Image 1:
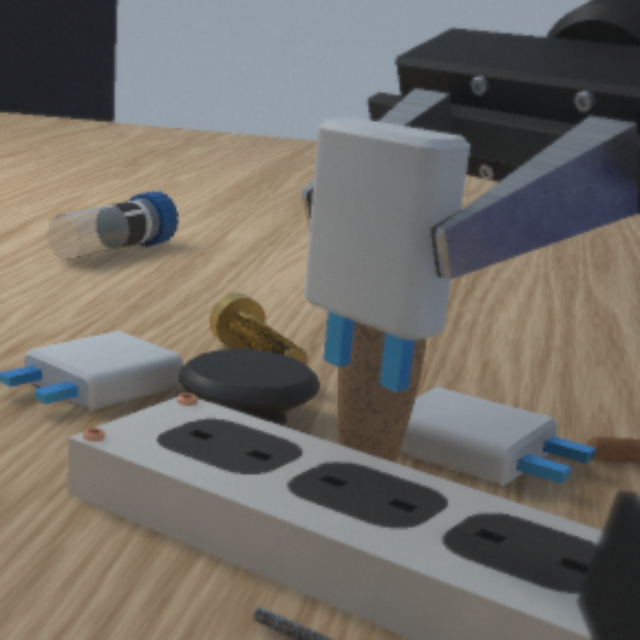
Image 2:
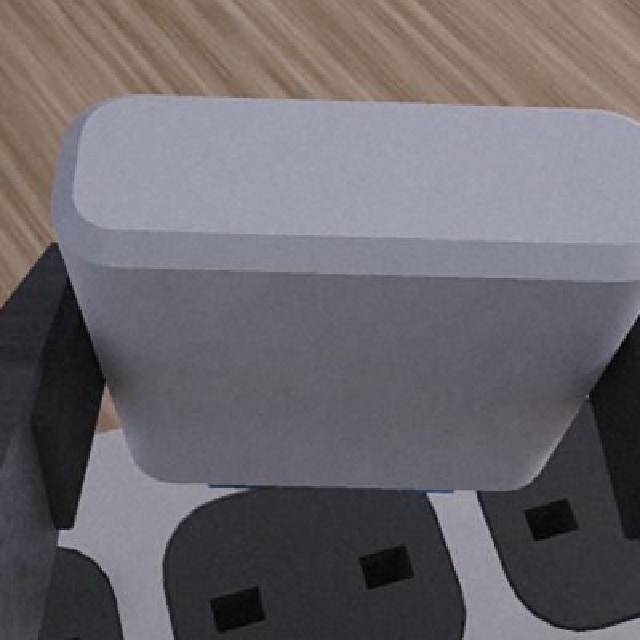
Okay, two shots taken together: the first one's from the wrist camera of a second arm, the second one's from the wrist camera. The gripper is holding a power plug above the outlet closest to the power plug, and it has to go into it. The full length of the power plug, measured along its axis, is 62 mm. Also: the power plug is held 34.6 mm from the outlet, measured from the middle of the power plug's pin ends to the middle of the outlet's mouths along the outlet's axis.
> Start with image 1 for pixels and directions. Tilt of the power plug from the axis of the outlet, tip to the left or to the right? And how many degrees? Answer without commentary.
1 deg right

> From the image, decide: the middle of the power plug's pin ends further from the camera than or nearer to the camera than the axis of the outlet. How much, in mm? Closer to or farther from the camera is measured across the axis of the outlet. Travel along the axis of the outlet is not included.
2.8 mm nearer

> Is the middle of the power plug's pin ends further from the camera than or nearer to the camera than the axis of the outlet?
Nearer

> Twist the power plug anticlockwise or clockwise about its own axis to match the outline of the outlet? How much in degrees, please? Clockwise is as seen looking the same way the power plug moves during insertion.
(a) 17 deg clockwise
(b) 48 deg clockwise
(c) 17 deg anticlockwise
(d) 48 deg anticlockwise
c

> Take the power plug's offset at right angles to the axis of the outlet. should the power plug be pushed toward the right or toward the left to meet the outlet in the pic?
toward the right
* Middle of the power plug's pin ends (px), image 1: (364, 375)
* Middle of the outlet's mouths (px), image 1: (367, 493)
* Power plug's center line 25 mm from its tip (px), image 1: (374, 281)
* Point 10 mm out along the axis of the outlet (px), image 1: (371, 459)
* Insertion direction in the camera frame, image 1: [-0.04, 0.91, 0.41]
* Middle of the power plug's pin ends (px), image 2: (331, 475)
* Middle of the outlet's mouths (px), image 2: (313, 588)
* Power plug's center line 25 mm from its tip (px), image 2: (342, 390)
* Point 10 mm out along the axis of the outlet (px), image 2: (314, 571)
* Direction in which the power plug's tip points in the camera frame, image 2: [-0.04, 0.51, 0.86]
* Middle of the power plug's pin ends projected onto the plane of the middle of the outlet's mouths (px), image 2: (323, 550)
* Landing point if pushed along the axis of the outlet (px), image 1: (349, 494)
